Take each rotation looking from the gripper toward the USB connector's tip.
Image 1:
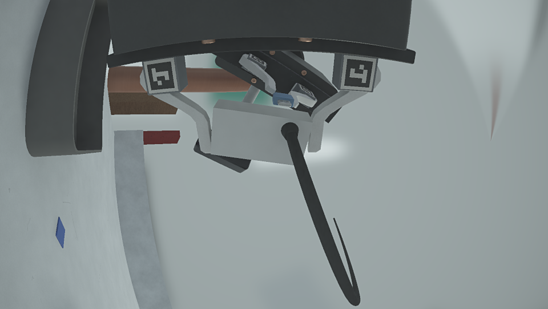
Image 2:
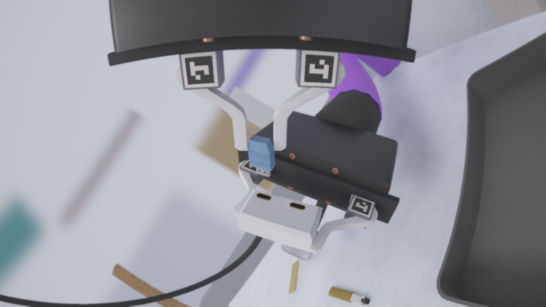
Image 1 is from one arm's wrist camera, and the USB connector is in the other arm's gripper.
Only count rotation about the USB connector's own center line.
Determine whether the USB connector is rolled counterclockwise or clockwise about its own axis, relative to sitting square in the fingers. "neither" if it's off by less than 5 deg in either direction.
clockwise

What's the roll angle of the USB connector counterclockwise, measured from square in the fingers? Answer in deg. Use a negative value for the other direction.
-24
